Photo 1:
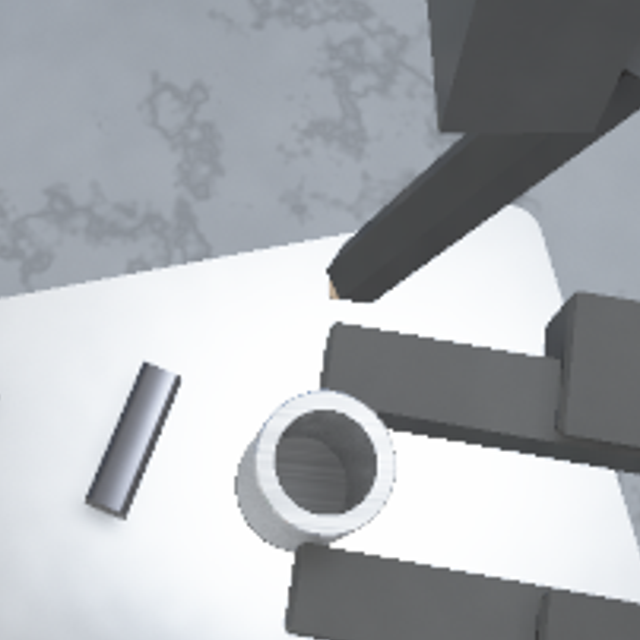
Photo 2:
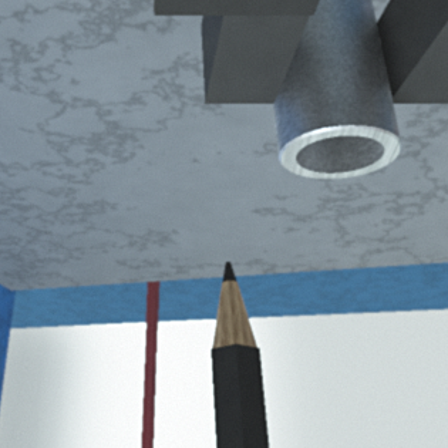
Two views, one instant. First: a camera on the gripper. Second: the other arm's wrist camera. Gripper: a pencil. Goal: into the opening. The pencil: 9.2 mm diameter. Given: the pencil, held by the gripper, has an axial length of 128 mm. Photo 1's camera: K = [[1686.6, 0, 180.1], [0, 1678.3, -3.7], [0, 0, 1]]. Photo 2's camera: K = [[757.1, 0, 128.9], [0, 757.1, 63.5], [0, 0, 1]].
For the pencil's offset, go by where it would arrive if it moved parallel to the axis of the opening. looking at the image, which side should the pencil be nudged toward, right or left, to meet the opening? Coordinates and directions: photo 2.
right
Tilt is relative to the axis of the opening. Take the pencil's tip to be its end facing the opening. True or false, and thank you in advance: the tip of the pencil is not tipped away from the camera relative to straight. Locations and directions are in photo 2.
False
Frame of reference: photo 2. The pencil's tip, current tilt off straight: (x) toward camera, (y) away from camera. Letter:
y
